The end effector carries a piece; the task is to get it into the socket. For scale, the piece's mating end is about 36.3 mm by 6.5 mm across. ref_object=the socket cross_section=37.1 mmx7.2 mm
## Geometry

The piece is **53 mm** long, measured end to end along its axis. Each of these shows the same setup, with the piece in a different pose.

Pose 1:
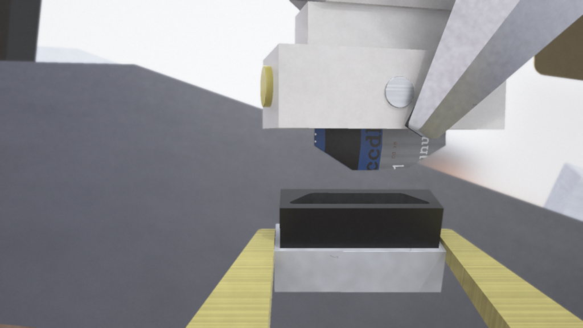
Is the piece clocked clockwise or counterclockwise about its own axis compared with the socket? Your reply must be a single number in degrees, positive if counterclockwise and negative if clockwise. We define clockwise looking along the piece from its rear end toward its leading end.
12
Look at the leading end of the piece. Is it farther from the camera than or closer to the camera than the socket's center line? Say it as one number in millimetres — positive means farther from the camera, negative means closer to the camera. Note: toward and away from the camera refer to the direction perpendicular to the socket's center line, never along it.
1.1
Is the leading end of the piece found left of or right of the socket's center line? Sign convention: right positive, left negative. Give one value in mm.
4.6
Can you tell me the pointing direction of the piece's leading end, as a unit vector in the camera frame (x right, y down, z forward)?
[0.00, 1.00, 0.06]
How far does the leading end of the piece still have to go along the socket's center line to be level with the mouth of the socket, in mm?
8.2 mm

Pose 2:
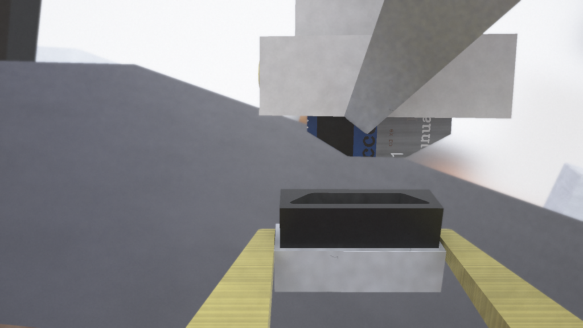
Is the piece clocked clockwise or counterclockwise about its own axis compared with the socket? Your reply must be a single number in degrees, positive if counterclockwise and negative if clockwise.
-8
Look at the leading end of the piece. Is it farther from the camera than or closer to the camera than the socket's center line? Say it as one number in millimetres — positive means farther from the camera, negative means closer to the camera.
1.4
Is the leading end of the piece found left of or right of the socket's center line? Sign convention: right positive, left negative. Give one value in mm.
4.0
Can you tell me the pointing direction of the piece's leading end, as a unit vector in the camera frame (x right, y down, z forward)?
[-0.01, 0.99, 0.13]
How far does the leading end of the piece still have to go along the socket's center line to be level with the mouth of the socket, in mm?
11.8 mm
